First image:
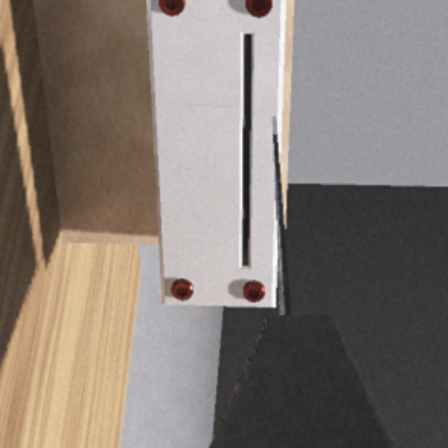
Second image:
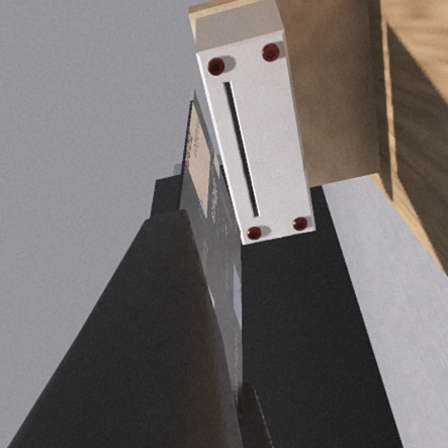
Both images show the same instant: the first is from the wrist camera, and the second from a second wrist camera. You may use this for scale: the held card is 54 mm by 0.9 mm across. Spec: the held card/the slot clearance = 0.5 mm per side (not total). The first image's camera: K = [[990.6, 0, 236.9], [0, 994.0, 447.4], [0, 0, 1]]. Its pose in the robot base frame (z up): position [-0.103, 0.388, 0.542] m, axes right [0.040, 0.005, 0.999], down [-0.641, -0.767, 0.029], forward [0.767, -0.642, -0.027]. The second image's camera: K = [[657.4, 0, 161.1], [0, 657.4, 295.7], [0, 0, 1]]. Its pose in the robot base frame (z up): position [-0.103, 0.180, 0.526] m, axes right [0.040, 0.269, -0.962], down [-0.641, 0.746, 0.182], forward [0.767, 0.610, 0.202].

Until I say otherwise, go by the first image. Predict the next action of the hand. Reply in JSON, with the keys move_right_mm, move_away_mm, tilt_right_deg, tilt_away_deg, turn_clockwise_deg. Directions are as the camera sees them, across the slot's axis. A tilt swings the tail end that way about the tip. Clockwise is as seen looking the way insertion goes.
{"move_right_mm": -8.0, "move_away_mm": -8.5, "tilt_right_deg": -2, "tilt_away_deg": -2, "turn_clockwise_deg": 4}
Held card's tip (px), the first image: [278, 236]
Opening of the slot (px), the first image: [246, 160]
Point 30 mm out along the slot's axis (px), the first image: [241, 221]
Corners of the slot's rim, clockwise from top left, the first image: [243, 36], [252, 37], [249, 265], [241, 265]
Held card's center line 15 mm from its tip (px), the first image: [281, 272]
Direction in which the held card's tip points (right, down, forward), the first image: [0.00, -0.66, 0.75]
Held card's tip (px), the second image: [217, 165]
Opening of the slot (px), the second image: [242, 154]
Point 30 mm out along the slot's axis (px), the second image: [248, 198]
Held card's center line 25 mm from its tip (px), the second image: [216, 204]
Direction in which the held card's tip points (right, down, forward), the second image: [0.09, -0.63, 0.77]
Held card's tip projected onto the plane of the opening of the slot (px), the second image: [216, 138]
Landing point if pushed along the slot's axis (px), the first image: [279, 196]
